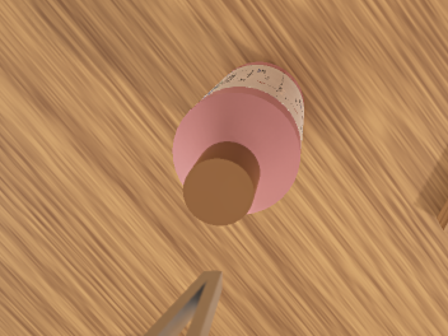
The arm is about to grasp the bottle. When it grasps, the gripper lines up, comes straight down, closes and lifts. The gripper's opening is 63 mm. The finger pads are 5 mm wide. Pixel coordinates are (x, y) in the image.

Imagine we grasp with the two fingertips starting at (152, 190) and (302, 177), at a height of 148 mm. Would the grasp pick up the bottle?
Yes.
